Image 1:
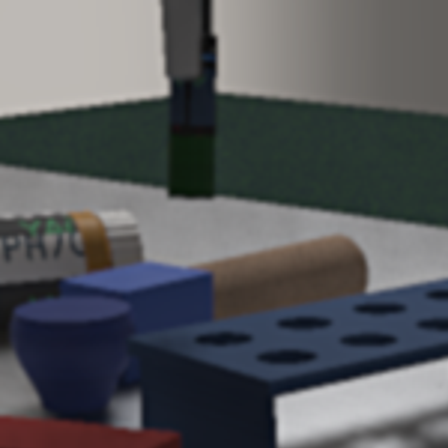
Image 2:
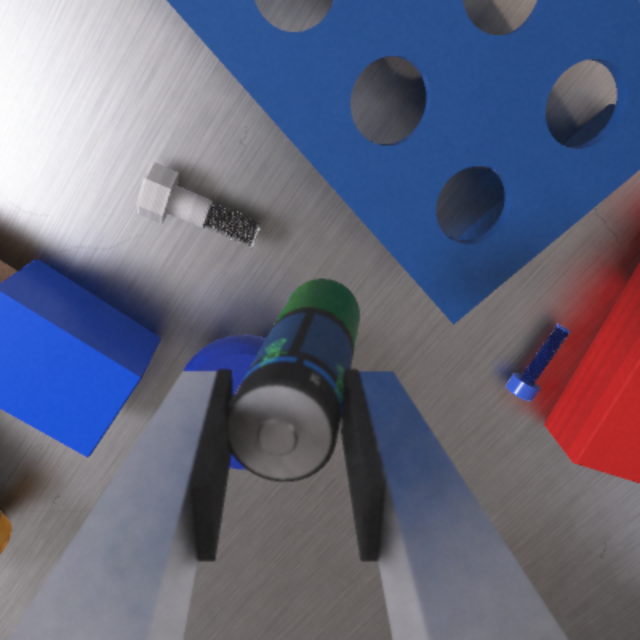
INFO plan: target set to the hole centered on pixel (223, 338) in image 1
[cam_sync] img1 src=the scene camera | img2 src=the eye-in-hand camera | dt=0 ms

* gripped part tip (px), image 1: (190, 199)
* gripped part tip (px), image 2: (322, 315)
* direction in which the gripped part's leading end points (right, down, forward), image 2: [0.16, -0.45, 0.88]
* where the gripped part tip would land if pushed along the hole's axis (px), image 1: (193, 311)
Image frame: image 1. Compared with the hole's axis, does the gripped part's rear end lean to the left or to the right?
right
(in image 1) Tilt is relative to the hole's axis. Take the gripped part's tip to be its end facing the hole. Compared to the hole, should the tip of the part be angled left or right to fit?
Right.
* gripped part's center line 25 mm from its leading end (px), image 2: (305, 361)
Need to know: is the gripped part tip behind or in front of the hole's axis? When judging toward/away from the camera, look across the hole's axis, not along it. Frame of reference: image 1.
behind
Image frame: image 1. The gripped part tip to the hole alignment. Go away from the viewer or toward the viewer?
toward
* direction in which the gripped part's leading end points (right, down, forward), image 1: [-0.03, 1.00, 0.01]
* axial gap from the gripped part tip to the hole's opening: 35 mm
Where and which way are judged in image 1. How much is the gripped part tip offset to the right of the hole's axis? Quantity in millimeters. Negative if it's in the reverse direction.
-9
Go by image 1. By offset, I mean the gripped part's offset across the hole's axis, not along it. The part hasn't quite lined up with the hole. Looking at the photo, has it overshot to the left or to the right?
It has overshot to the left.
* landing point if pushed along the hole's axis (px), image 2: (315, 269)
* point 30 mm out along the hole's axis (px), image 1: (221, 236)
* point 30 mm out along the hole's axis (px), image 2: (514, 232)
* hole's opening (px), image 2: (473, 206)
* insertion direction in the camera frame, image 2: [0.00, -0.48, 0.88]
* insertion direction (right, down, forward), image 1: [-0.01, 0.99, 0.17]
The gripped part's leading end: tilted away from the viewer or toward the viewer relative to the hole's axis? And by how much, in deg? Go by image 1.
toward, 9°
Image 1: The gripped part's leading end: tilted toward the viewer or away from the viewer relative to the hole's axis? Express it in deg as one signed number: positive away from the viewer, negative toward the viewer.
-9
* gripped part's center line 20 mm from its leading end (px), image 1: (192, 133)
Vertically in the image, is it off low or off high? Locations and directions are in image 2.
Low
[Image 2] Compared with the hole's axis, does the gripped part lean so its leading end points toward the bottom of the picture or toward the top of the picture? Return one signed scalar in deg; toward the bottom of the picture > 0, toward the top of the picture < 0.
1
